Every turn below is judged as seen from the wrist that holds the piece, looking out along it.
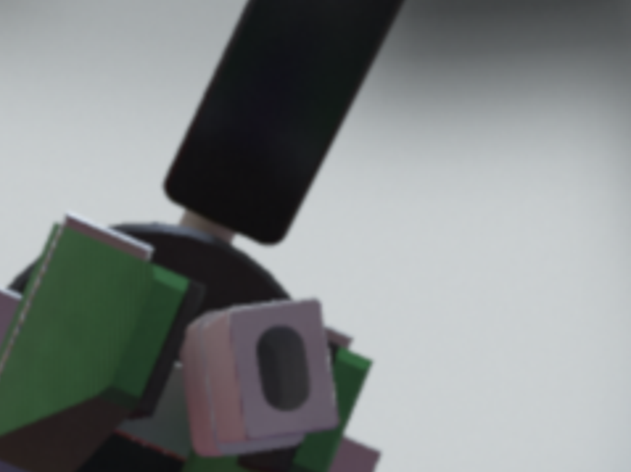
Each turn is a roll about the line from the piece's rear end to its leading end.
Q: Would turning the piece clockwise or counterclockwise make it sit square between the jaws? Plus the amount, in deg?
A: counterclockwise, 31°

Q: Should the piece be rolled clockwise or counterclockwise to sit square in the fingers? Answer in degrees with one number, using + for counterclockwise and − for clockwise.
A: 31
